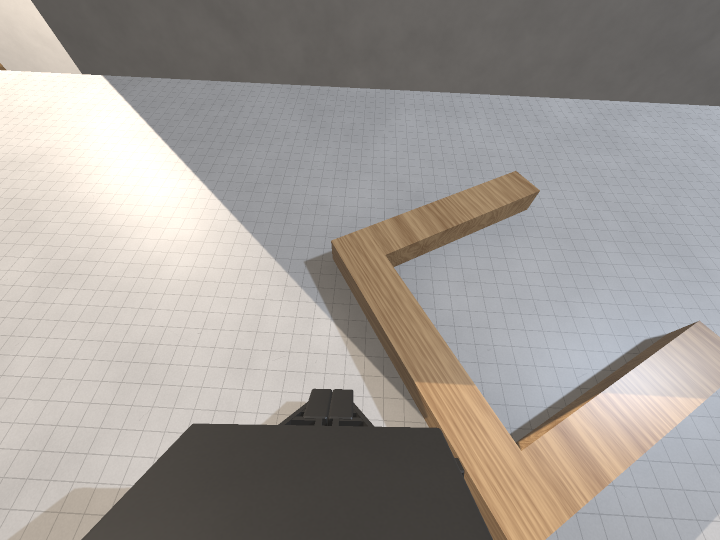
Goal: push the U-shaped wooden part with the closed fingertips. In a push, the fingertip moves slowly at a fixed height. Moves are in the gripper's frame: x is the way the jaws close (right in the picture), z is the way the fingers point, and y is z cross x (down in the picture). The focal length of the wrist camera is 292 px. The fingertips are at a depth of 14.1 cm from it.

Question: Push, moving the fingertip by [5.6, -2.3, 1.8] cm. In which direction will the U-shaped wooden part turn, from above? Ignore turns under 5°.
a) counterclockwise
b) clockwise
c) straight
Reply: c
